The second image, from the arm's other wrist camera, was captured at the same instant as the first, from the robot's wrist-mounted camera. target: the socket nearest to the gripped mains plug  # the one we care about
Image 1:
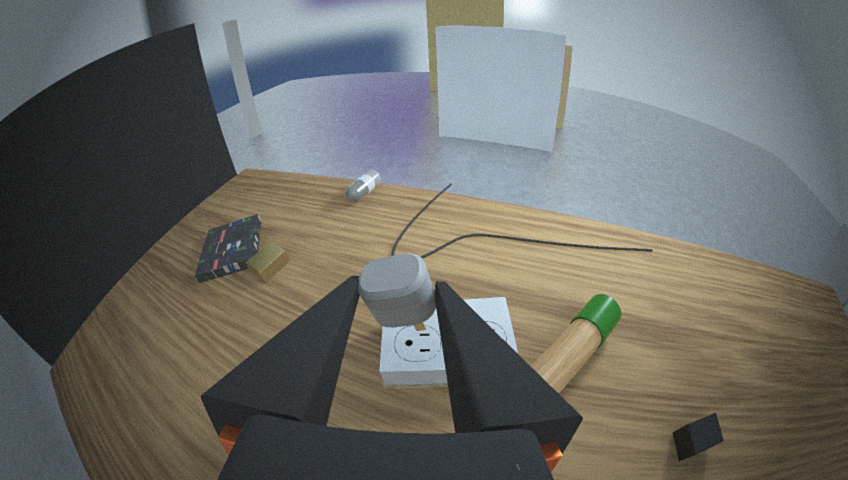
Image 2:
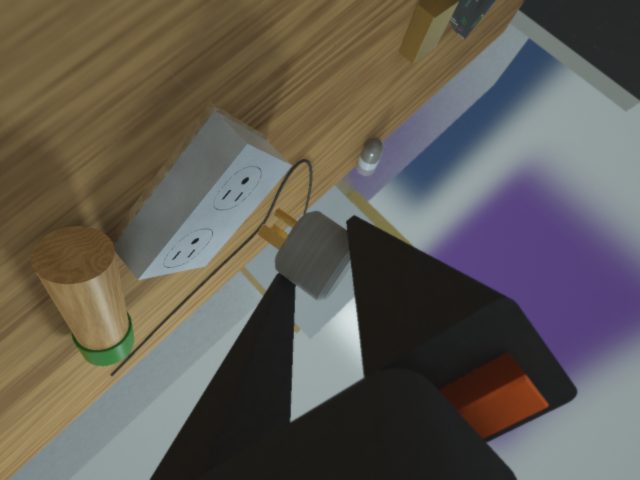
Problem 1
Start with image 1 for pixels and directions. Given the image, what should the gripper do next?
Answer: Swing the gripped mains plug's rear end 11° right, pivoting on its tip. Shift the gripped mains plug 0.8 mm right. Then slide it straight in.
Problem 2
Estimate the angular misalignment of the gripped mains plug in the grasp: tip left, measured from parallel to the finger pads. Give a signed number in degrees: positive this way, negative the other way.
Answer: -20
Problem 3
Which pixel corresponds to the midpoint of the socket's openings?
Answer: (417, 342)
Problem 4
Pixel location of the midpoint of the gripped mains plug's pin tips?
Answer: (413, 322)
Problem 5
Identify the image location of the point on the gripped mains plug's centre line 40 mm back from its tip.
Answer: (393, 282)
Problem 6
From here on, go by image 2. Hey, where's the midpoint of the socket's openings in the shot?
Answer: (238, 188)
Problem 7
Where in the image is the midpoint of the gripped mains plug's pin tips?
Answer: (270, 220)
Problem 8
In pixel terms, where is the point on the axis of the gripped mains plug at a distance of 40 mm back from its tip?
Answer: (331, 264)
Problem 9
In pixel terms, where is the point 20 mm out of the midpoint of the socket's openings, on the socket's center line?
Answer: (262, 214)
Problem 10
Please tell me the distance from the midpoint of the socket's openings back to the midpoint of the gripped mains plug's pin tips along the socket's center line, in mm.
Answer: 25.7 mm
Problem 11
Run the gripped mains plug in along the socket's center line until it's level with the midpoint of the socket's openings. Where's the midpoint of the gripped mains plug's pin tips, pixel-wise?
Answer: (239, 187)
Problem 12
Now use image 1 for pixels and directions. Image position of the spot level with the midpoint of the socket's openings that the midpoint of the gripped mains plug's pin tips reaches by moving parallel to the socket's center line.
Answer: (416, 342)
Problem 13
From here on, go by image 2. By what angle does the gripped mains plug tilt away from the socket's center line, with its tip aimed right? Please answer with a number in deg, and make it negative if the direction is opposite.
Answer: -10
